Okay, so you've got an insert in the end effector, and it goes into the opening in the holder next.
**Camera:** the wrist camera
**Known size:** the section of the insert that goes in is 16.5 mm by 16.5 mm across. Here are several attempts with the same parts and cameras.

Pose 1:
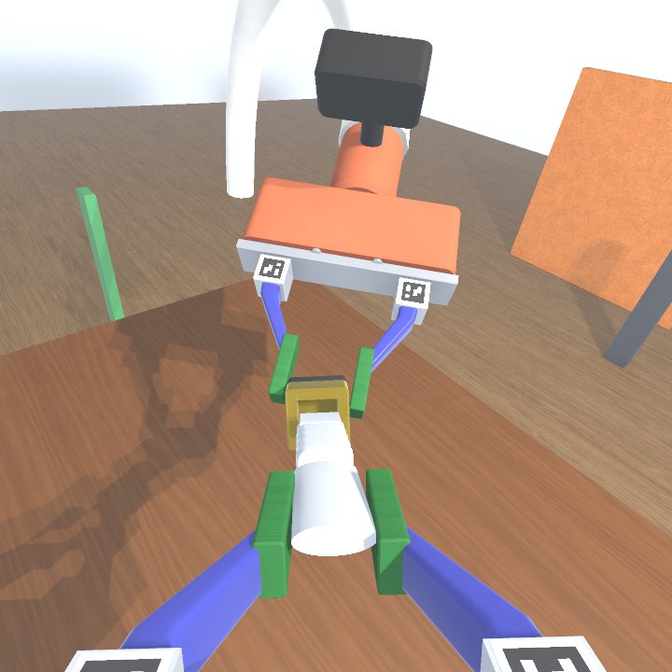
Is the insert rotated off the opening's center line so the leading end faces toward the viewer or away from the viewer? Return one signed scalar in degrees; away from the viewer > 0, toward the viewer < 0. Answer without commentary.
4
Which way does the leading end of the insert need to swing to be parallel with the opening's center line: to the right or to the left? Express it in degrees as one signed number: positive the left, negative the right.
-2
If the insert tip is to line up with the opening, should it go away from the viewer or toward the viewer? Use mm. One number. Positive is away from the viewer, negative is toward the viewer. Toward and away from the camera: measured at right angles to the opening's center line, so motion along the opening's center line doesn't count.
-0.4
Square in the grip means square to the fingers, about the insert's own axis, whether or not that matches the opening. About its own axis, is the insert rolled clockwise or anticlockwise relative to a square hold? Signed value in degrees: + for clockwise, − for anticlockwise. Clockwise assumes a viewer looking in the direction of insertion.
0
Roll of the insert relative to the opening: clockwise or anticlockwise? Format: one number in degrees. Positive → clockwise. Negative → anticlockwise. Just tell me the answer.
1
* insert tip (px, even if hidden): (319, 430)
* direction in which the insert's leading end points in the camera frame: [-0.08, -0.09, 0.99]

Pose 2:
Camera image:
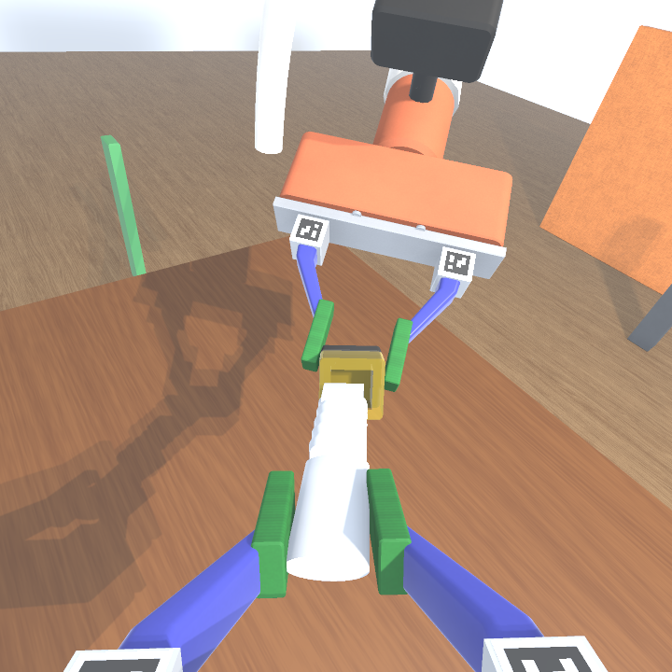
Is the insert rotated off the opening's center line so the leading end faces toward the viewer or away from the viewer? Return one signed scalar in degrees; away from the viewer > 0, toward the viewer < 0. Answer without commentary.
-6
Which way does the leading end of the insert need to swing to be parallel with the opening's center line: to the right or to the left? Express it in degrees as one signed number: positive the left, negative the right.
4
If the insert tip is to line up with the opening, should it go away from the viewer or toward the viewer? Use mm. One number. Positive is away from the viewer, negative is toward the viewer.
0.0
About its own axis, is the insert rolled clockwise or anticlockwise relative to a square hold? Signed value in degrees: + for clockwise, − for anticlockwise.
0
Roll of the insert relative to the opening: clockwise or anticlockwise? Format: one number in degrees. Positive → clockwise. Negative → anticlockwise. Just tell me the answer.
-2
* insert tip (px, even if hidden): (344, 400)
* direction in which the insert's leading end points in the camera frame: [0.07, -0.34, 0.94]
